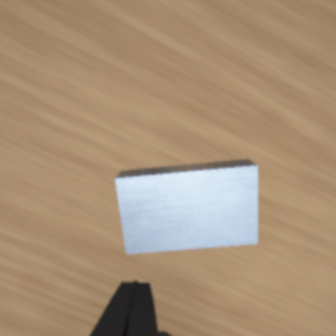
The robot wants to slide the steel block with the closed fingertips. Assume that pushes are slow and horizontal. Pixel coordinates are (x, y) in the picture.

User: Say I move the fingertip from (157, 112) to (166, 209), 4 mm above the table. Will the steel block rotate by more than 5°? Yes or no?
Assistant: Yes
